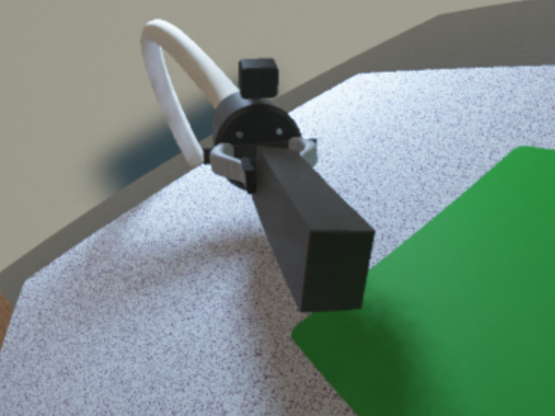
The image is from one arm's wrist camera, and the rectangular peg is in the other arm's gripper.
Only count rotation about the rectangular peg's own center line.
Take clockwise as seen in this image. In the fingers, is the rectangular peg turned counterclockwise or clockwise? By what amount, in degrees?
11° clockwise

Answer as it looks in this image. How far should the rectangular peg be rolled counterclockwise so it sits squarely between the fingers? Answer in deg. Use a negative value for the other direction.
+11

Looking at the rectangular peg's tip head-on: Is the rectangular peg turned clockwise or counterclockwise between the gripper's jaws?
clockwise

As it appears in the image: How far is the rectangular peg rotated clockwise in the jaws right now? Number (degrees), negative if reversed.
+11
